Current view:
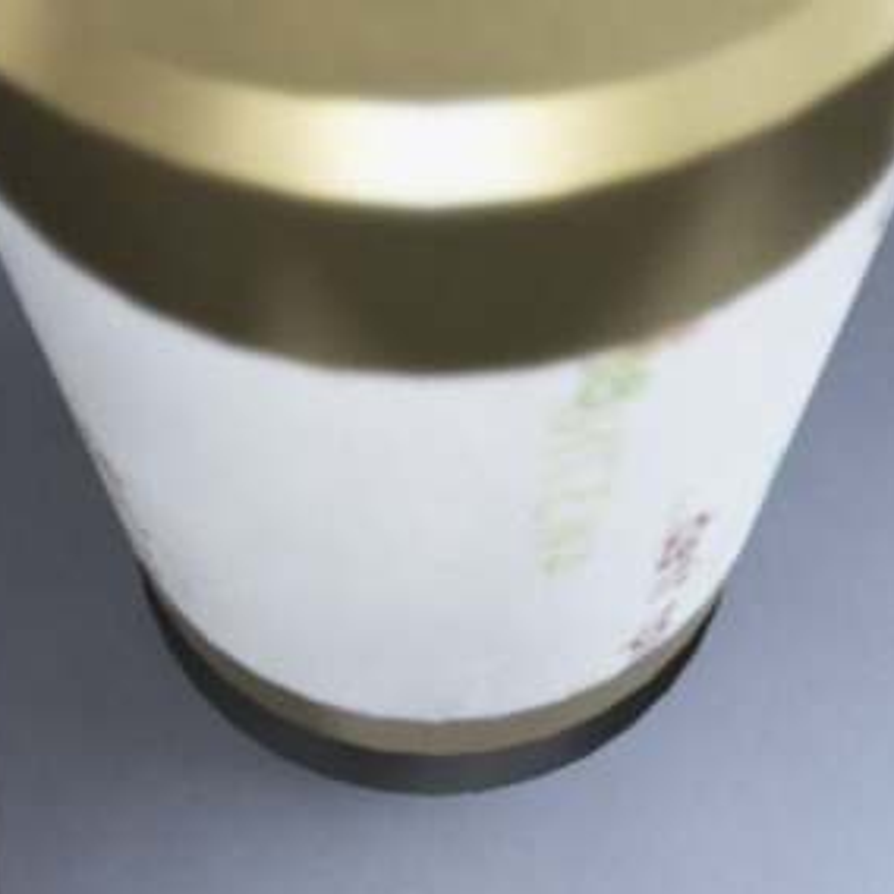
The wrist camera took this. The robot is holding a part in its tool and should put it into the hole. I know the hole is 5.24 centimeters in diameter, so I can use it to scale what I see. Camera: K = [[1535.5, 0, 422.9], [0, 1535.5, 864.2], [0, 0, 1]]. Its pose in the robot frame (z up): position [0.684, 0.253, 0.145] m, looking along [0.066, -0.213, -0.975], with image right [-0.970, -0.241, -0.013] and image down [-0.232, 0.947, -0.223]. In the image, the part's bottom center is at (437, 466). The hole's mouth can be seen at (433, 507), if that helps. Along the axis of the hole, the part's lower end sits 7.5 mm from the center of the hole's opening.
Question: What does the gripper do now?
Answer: It's lined up and straight, so slide it straight in.
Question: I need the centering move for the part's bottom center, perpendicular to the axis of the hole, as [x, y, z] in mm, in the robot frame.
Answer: [0.4, 0.1, 0.0]
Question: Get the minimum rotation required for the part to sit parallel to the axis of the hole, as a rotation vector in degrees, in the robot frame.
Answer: [0, 0, 0]
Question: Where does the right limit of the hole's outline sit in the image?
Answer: (733, 503)
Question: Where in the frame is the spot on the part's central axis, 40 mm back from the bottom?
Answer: (435, 132)
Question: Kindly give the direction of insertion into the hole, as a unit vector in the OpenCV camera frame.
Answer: [0.01, 0.22, 0.97]
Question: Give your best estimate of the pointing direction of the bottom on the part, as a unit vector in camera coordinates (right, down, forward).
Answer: [0.01, 0.22, 0.97]
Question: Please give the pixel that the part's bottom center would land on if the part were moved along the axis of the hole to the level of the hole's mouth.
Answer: (438, 507)
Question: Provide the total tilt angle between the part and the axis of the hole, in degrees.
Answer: 0°
